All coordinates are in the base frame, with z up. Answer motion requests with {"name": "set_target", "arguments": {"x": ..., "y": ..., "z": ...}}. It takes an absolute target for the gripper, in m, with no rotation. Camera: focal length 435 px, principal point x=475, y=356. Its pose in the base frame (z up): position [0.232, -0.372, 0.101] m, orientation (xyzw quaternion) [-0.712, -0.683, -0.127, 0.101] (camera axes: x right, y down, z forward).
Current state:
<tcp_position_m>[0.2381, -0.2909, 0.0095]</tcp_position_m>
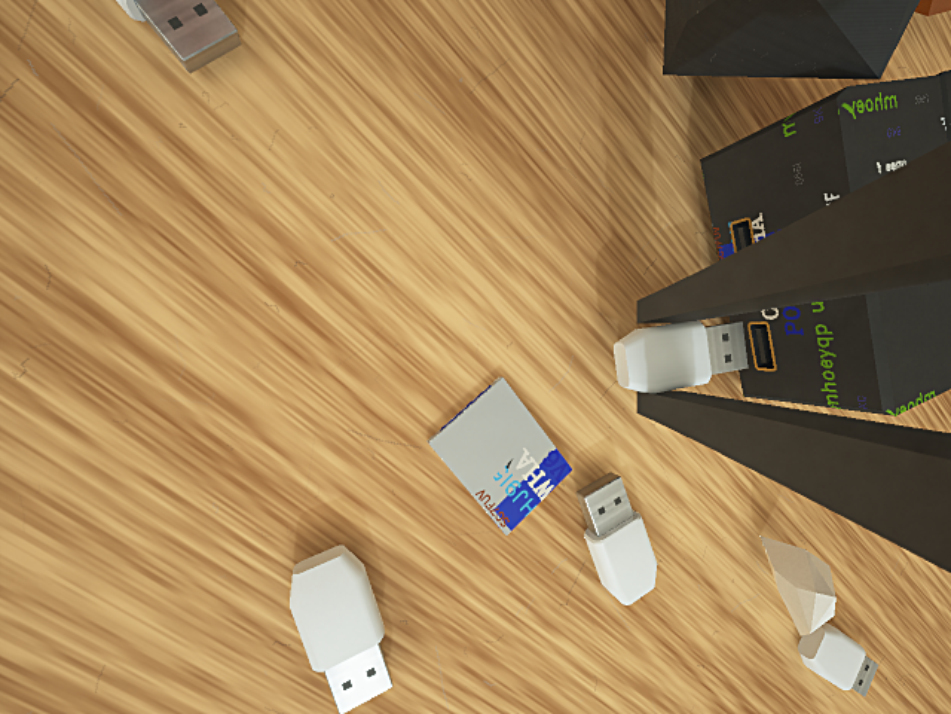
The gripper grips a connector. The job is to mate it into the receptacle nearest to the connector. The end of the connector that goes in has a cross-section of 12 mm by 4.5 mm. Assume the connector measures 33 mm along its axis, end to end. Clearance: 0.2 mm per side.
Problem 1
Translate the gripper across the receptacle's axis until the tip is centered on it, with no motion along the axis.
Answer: {"name": "set_target", "arguments": {"x": 0.2413, "y": -0.2902, "z": 0.0071}}
